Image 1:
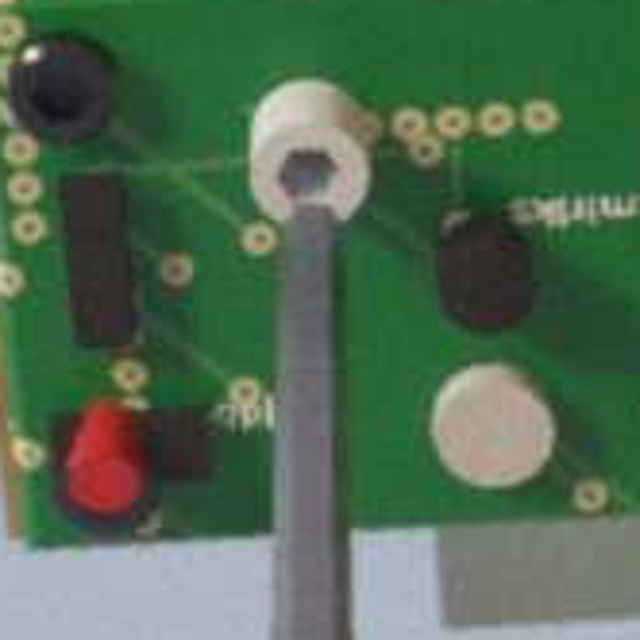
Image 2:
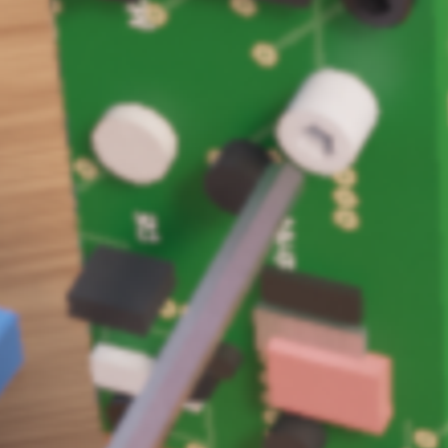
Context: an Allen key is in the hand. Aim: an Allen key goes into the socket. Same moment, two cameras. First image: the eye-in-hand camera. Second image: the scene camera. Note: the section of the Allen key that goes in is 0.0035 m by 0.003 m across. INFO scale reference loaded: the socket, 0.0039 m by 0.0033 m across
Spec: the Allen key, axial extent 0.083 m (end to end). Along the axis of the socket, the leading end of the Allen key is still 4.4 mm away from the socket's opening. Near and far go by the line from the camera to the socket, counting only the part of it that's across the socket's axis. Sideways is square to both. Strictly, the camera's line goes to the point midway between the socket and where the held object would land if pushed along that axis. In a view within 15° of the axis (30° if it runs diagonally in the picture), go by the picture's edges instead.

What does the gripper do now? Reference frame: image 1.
Twist the Allen key 4° anticlockwise, as seen from its rear end. Move the Allen key 0.7 mm toward the viewer. Then slide it straight in.
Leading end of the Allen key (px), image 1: [313, 226]
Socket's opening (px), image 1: [309, 176]
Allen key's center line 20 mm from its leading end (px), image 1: [312, 431]
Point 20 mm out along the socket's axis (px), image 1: [303, 374]
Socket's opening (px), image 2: [315, 141]
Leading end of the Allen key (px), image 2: [287, 175]
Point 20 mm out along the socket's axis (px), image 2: [219, 302]
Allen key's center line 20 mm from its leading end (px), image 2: [192, 342]
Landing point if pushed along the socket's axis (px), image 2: [307, 141]
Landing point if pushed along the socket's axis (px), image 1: [313, 187]
